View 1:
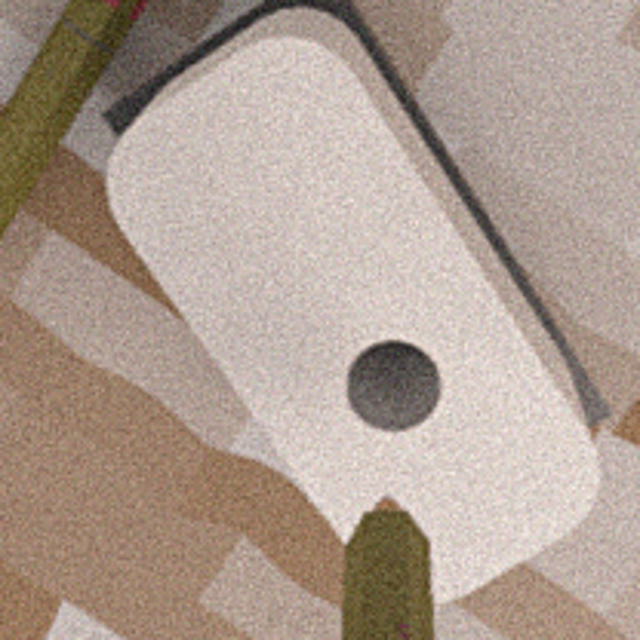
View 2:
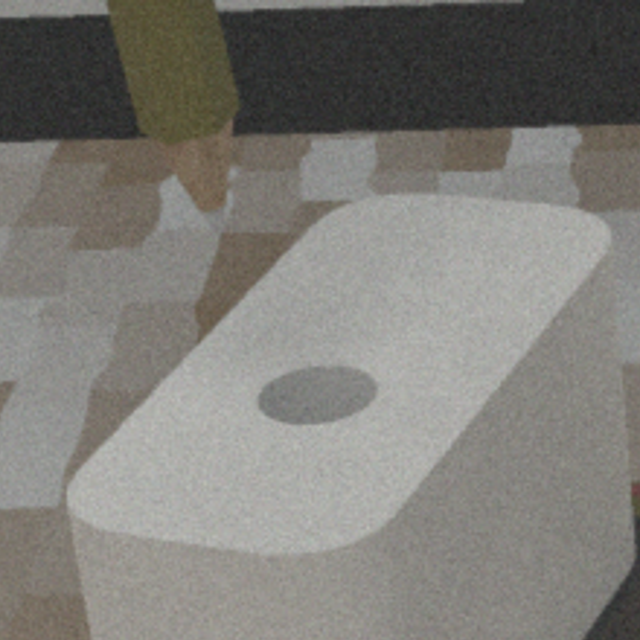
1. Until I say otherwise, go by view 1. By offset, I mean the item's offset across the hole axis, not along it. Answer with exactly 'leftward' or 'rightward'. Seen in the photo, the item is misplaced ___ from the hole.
leftward

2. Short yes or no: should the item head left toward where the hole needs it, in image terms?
No

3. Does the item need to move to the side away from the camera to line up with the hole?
No

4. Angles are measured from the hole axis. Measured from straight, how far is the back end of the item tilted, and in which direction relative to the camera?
6.1°, away from the camera
